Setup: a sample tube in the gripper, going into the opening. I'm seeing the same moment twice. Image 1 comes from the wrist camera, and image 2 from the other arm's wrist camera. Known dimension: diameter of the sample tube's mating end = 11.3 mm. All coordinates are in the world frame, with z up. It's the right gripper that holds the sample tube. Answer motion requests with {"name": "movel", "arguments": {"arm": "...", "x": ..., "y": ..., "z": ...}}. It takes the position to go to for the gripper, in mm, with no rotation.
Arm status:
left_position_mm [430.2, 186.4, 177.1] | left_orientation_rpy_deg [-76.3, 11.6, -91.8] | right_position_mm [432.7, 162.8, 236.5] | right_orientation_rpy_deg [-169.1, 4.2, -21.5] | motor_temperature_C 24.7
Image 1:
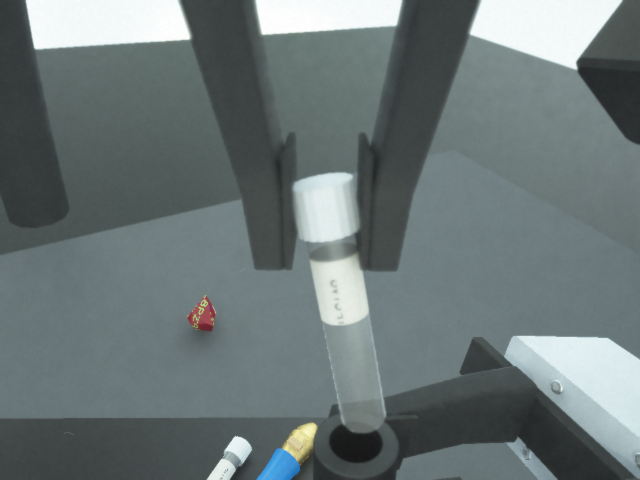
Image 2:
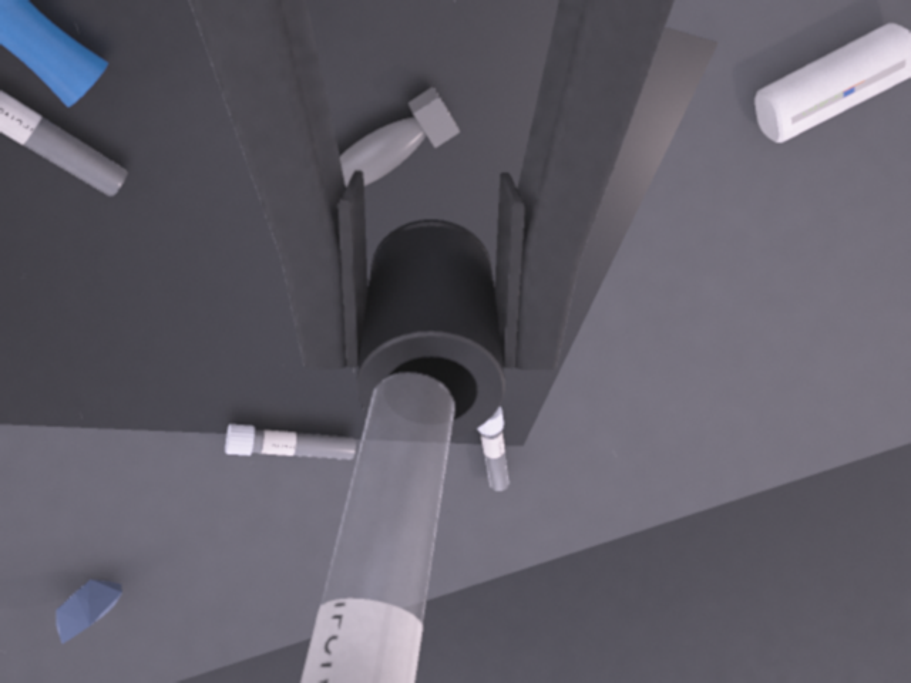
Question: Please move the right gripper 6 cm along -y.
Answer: {"name": "movel", "arguments": {"arm": "right", "x": 432.7, "y": 102.8, "z": 236.5}}
